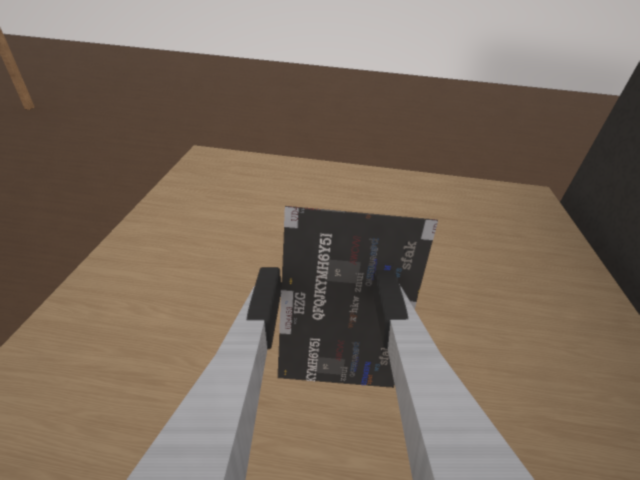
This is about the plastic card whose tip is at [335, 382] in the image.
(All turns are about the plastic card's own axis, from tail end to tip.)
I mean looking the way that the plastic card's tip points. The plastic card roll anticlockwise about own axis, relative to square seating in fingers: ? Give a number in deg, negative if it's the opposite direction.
-1
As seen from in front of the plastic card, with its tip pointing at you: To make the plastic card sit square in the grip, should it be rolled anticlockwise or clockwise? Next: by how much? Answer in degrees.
Clockwise, 1 degree
